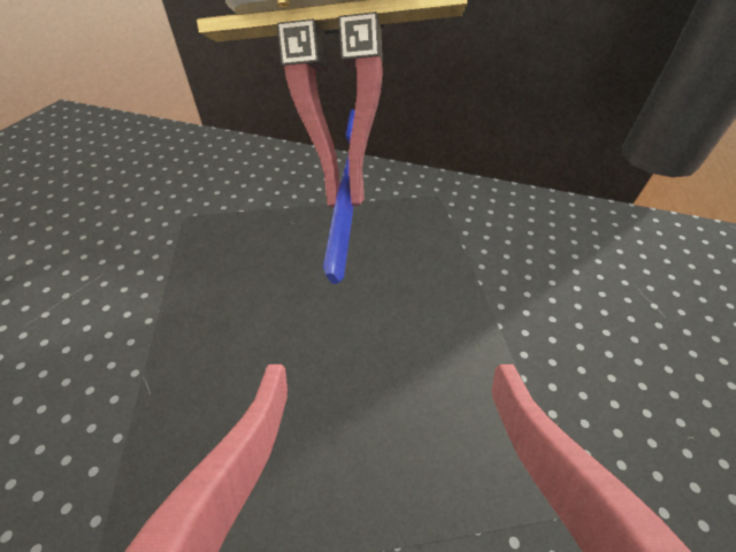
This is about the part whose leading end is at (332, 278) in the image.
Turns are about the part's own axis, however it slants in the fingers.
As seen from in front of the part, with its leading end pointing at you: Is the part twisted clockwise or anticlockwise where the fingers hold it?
Anticlockwise
